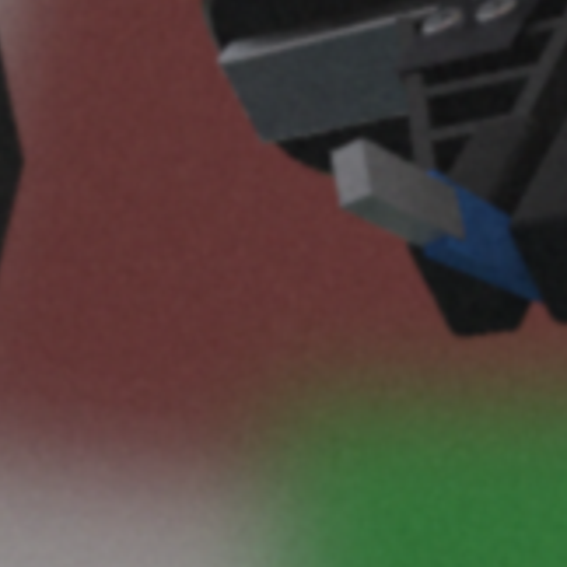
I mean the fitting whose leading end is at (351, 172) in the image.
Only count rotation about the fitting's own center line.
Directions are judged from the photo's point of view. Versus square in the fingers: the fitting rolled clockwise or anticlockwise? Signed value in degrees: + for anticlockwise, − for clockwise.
13
